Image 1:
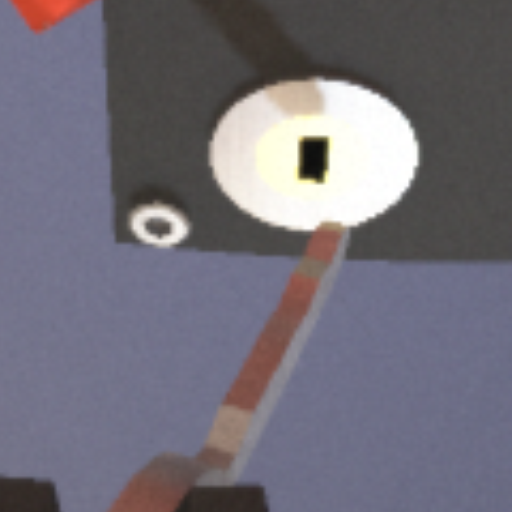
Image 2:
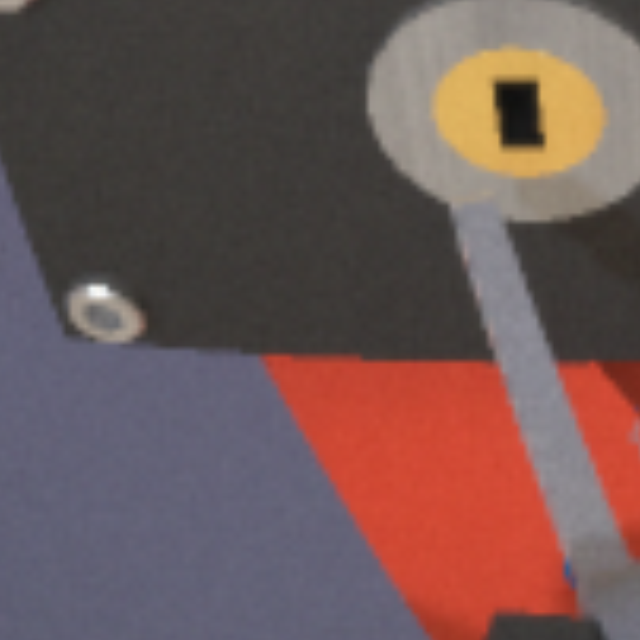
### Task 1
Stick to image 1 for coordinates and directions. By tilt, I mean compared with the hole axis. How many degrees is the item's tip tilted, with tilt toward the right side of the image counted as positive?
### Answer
17°

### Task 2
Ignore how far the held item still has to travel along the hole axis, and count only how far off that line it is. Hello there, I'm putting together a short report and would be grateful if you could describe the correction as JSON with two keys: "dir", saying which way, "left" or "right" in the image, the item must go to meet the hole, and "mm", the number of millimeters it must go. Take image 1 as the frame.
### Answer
{"dir": "left", "mm": 2.6}

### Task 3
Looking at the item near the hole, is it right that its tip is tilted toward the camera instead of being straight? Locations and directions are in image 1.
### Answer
No

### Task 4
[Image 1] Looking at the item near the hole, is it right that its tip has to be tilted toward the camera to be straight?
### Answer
Yes
